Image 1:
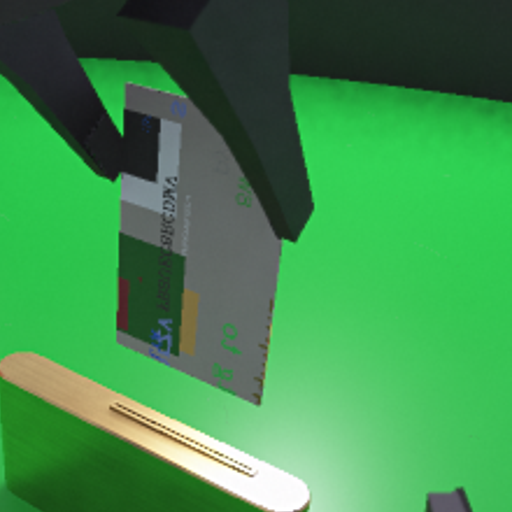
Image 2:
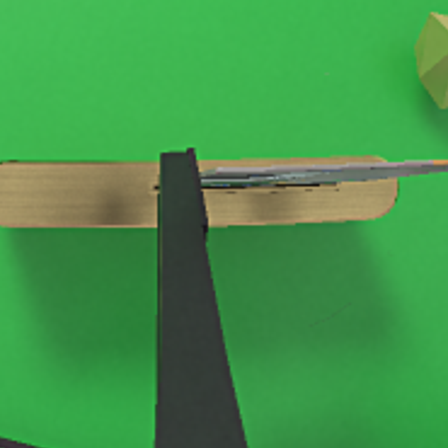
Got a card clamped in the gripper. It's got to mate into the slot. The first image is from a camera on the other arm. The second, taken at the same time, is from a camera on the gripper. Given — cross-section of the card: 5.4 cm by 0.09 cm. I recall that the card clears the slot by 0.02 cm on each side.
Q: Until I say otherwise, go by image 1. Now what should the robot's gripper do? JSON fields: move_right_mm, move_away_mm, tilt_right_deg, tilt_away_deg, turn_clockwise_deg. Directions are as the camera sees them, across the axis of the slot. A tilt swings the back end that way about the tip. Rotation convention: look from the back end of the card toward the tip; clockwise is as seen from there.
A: {"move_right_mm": 0.0, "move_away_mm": -0.1, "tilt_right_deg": 0, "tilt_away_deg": 0, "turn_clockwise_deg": 0}
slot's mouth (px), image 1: [181, 435]
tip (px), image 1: [185, 373]
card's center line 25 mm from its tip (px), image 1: [190, 302]
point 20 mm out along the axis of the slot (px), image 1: [184, 385]
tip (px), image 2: [265, 183]
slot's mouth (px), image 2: [247, 186]
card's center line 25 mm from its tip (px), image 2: [290, 179]
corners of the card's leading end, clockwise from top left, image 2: [167, 183], [359, 178], [359, 181], [167, 187]
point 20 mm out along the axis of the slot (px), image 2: [262, 184]
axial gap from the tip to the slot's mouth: 24.4 mm
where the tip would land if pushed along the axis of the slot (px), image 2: [247, 185]
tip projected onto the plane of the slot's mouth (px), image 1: [181, 435]

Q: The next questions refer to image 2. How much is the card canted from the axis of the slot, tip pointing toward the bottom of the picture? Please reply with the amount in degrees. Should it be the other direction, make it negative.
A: 0.0
